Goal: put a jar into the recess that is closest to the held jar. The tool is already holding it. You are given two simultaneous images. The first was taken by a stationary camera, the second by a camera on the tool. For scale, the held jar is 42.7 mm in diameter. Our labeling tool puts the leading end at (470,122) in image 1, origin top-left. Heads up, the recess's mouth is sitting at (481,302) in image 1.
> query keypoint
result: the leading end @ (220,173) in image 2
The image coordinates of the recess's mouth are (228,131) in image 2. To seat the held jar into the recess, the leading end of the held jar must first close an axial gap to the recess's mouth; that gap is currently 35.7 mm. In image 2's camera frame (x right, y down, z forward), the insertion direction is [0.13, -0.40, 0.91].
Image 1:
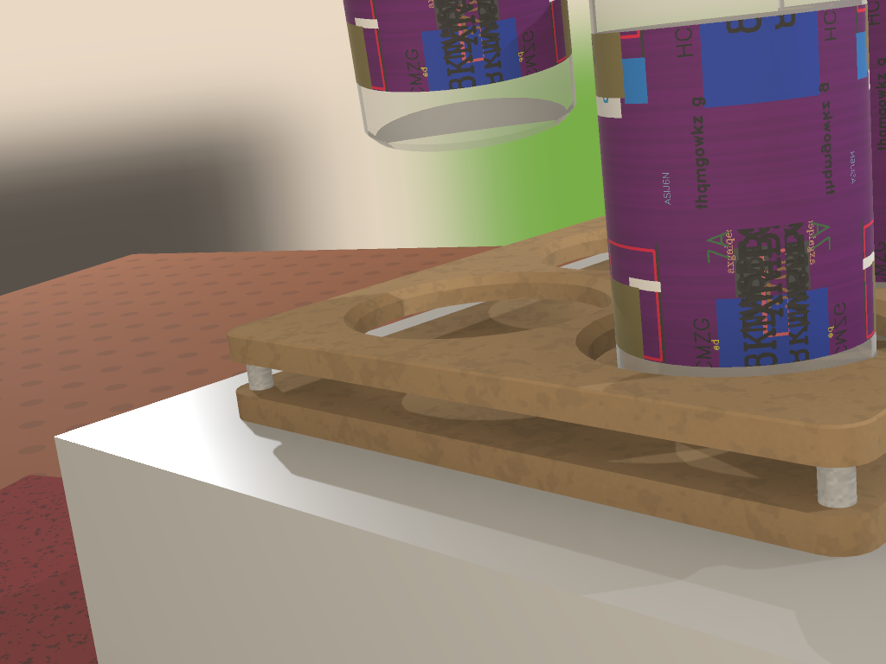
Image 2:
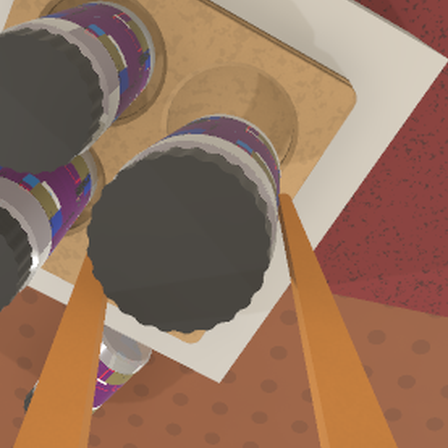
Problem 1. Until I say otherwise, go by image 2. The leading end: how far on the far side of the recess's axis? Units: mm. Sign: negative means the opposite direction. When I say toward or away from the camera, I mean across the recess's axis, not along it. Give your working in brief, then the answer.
Image 2: leading end at (220,173), recess at (228,131)
Image 1: leading end at (470,122), recess at (481,302)
Let g be the gap along the axis, d the offset away from image 2's camera, and s the offset to the right in image 2
s ≈ 1.0 mm
In image 2 it looks 15.2 mm out along the axis: 0.28 g + 0.96 d - 0.01 s = 15.2
In image 1 it looks 36.0 mm out along the axis: 0.98 g + 0.19 d + 0.1 s = 36.0
Solving: g = 35.6 mm, d = 5.5 mm
So: 5.5
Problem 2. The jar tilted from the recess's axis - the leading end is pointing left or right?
right
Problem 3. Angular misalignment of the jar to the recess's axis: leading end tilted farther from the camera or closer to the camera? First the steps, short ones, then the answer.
Leading end at (220,173)
50 mm back along its center line: (202,204)
If it were straight, that would be at (205,233)
The difference has a component of 25.7 px closer to the camera
At about 3.2 px/mm, that's 25.7 / 3.2 = 8.0 mm
Its tail end leans asin(8.0 / 50) = 9° that way, so its leading end points farther from the camera
So: farther
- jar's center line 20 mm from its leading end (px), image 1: (458,22)
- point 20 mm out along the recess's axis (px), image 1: (471,204)
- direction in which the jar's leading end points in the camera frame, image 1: [0.14, 0.91, 0.40]
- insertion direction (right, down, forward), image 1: [0.11, 0.97, 0.24]
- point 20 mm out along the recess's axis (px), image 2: (224,146)
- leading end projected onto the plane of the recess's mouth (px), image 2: (228,144)
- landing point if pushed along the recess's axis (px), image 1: (488,296)
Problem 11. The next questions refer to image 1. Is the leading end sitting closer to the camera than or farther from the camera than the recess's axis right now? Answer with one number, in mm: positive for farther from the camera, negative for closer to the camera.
5.2
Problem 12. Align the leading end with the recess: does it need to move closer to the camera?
yes
